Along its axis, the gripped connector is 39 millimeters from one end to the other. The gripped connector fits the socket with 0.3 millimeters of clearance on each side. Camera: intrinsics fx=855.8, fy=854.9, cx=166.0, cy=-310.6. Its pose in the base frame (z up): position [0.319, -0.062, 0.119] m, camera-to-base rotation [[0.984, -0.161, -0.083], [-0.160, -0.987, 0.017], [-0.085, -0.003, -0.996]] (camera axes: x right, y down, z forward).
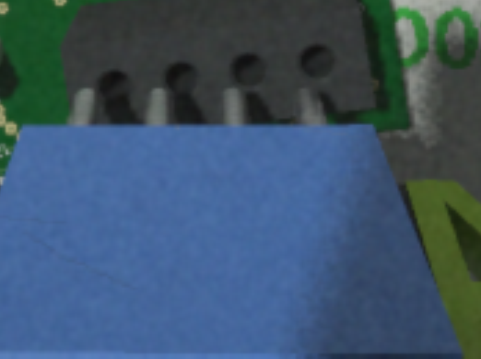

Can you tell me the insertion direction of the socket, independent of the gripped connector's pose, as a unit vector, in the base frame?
[0.00, 0.00, -1.00]
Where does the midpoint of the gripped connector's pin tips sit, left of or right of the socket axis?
Left
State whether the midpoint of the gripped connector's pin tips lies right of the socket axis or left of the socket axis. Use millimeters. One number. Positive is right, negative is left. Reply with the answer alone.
-2
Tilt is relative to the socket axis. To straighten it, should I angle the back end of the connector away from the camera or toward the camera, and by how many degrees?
Toward the camera, 2 degrees
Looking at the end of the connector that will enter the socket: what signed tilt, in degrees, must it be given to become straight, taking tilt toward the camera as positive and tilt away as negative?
-2°
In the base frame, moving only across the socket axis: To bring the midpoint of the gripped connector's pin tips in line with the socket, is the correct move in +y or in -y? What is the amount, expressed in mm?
-y, 1 mm
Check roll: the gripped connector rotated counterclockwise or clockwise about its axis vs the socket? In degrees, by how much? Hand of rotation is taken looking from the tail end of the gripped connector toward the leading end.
Clockwise, 8°
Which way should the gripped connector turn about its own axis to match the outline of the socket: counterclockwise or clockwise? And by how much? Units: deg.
Counterclockwise, 8°
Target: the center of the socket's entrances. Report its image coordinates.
(215, 76)
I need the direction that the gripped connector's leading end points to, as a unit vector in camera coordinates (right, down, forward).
[0.03, -0.04, 1.00]
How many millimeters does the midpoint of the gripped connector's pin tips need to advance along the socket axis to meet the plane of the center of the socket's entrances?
7 mm
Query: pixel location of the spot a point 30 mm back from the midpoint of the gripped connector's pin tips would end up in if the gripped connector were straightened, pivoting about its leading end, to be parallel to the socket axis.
(176, 294)
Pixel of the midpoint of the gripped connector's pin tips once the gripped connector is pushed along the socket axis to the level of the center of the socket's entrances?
(199, 74)
